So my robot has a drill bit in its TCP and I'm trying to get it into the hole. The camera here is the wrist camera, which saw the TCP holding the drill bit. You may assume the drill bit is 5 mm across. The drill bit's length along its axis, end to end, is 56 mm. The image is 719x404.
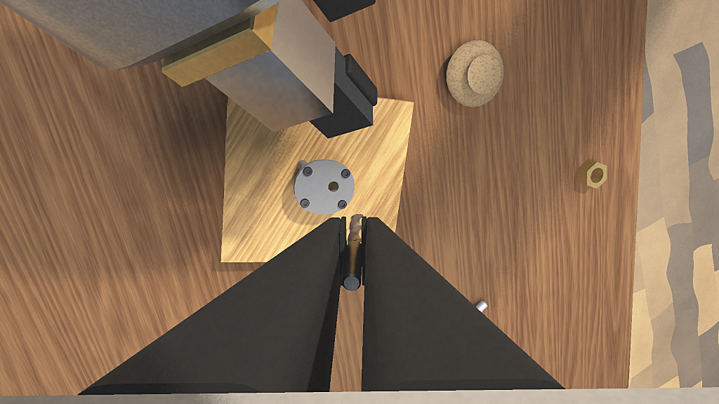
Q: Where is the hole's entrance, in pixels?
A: [333, 186]
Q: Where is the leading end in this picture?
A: [357, 216]
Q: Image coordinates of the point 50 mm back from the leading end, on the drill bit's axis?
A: [352, 274]
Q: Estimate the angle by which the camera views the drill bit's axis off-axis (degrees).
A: 18.5°
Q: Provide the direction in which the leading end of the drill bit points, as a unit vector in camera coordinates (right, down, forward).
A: [0.00, -0.27, 0.96]
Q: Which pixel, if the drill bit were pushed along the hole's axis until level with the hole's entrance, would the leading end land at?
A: [328, 185]
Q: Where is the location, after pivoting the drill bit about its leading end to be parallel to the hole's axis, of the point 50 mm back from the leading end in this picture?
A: [407, 272]
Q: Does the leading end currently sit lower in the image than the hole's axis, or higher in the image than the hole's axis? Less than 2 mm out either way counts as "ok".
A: ok
